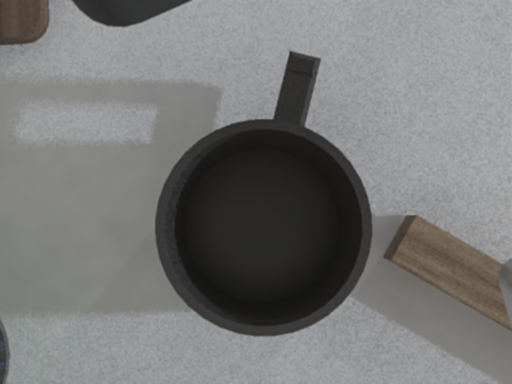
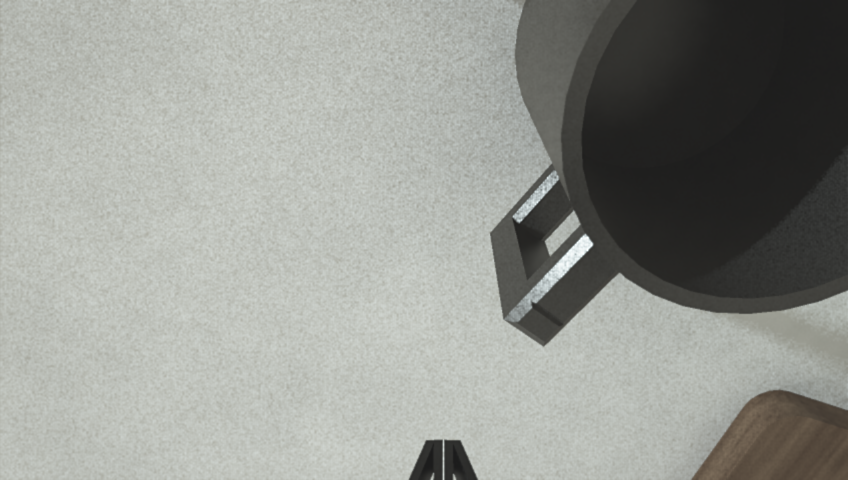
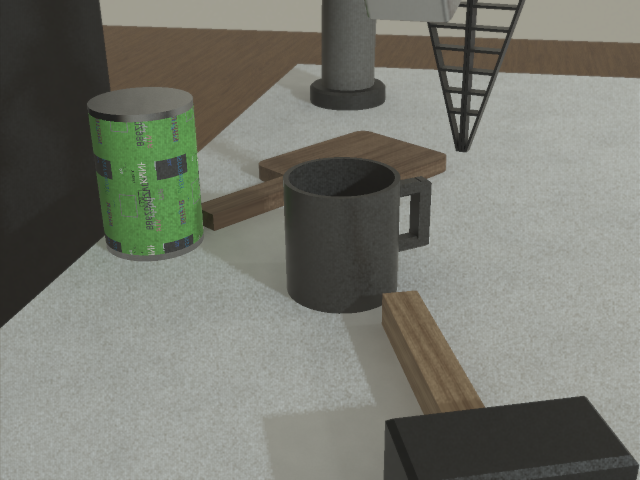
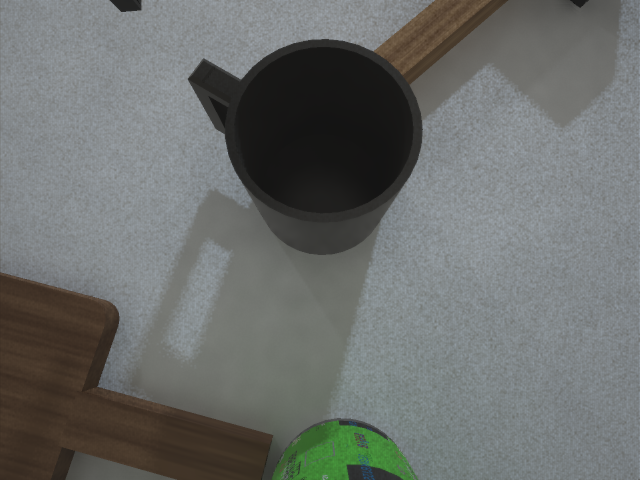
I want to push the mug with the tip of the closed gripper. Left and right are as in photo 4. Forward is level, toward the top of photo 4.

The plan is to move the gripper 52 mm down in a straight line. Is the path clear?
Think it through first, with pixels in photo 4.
Path of the gripper's tip: (131, 3) to (179, 81)
Height above the table: 84 mm to 31 mm
Nothing is in the way.
Answer: Yes
